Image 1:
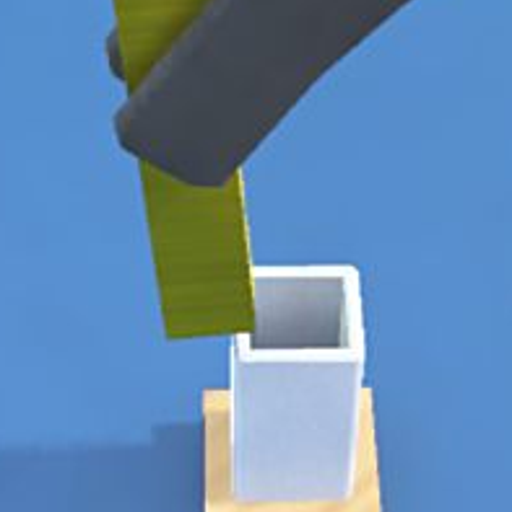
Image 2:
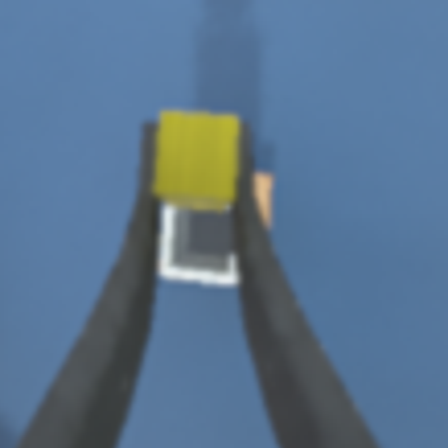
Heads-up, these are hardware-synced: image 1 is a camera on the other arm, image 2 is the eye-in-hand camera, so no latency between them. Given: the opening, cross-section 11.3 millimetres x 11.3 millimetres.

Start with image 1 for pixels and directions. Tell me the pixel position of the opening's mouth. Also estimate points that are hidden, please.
(297, 310)
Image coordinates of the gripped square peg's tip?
(210, 306)
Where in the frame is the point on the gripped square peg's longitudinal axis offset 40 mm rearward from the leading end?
(169, 5)
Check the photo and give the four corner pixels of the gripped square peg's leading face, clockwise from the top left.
(165, 282), (253, 274), (256, 332), (166, 340)
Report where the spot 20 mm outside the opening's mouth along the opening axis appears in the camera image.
(303, 185)
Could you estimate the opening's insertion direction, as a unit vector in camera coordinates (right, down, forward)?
[-0.05, 0.65, 0.76]
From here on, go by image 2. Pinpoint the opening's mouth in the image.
(201, 237)
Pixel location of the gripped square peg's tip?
(196, 179)
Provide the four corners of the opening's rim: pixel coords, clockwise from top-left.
(174, 201), (234, 207), (230, 274), (168, 267)
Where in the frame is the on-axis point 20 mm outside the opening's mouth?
(186, 248)
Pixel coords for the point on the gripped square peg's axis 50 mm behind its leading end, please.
(196, 160)
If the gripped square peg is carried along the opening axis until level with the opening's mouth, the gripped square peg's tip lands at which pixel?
(198, 178)
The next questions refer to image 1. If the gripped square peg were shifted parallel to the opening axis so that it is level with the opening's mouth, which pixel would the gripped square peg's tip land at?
(210, 320)
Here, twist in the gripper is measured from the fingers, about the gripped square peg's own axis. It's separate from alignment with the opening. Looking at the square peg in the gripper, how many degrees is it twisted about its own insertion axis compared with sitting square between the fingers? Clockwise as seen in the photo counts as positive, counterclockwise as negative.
4°
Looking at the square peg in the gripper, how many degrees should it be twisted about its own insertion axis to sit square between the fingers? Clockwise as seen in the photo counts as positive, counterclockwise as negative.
-4°
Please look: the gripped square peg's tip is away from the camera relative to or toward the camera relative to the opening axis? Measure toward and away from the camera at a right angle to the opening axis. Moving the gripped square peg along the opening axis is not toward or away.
Toward
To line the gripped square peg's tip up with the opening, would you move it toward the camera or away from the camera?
Away
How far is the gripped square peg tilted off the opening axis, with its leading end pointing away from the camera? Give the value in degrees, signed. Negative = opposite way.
-7
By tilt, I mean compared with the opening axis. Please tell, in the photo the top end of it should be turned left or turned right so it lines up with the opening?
right
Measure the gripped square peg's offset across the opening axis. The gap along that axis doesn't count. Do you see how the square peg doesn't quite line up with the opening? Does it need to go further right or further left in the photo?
It needs to go further right.
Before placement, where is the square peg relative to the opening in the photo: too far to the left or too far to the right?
It's too far to the left.
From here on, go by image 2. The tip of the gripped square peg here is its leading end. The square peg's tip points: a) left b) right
a
